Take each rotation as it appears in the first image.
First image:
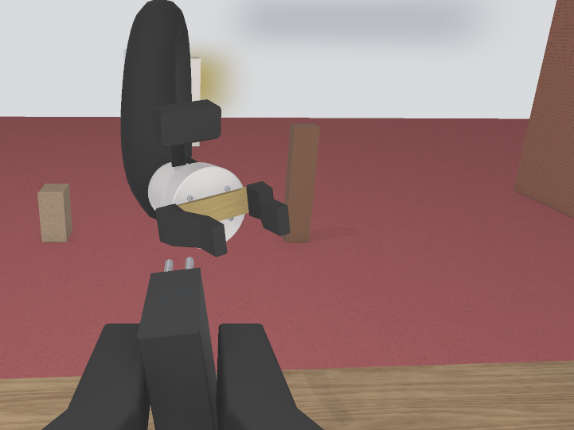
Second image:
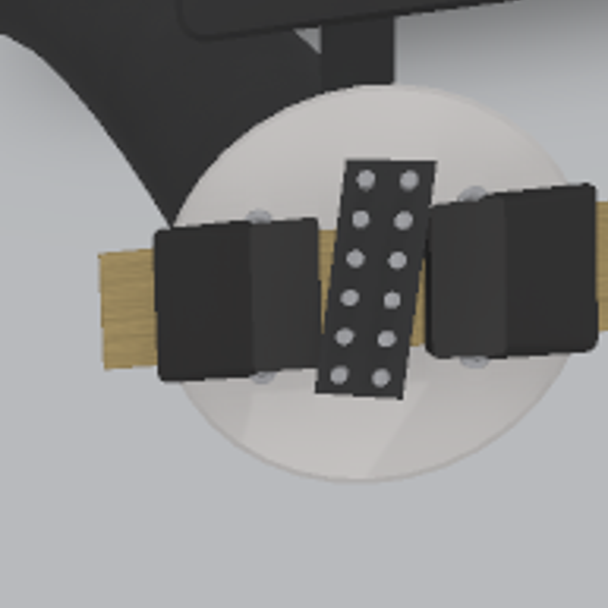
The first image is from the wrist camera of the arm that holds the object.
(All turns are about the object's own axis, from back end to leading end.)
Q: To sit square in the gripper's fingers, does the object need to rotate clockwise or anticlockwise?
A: Clockwise
